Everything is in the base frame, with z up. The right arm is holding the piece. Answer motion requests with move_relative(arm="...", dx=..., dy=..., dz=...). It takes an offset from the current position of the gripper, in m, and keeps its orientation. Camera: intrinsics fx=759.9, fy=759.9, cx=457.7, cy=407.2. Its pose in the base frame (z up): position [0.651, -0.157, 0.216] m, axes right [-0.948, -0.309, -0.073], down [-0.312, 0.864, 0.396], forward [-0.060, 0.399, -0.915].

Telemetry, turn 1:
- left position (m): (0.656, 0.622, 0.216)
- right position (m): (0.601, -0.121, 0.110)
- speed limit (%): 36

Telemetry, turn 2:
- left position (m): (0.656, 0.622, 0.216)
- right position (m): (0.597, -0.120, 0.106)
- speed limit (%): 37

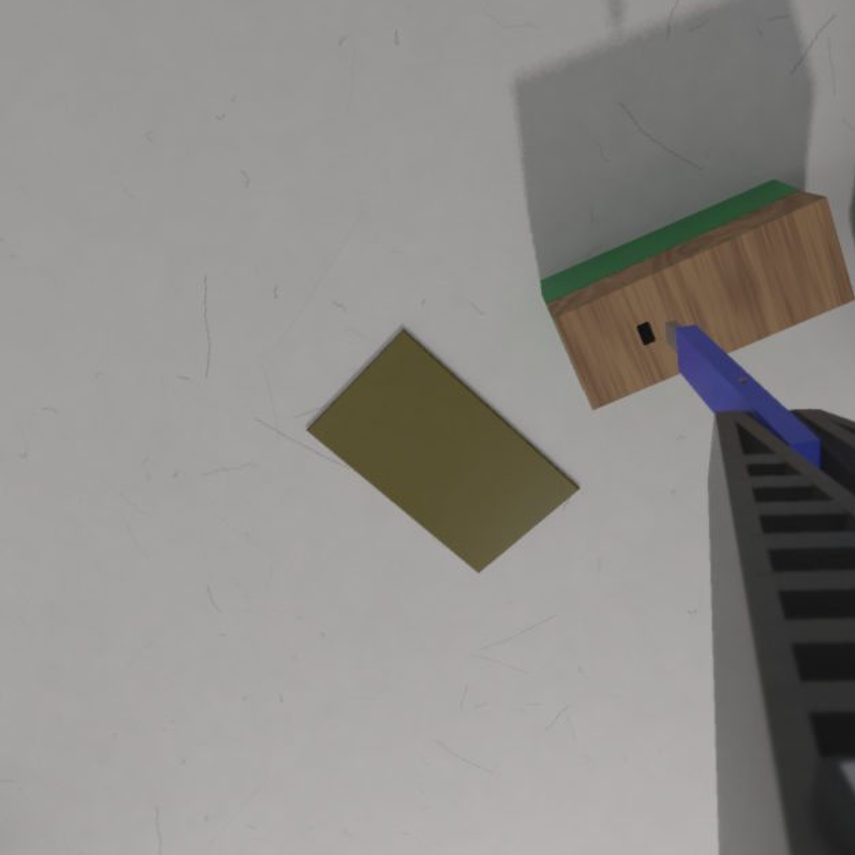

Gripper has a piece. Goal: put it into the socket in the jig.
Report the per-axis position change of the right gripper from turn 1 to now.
(-0.004, 0.001, -0.004)
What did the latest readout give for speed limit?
37%
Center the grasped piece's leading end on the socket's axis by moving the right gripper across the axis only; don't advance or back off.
move_relative(arm="right", dx=0.001, dy=0.004, dz=0.000)
